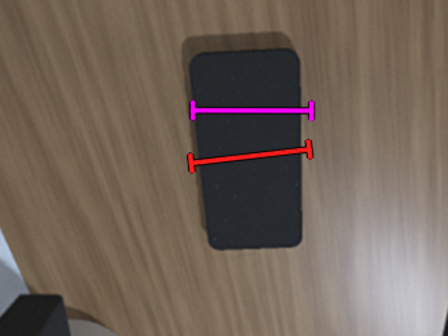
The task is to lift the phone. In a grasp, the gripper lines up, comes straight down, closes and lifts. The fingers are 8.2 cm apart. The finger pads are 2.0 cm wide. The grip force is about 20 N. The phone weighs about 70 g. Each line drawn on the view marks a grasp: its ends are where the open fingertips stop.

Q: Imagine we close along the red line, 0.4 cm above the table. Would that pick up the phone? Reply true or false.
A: true
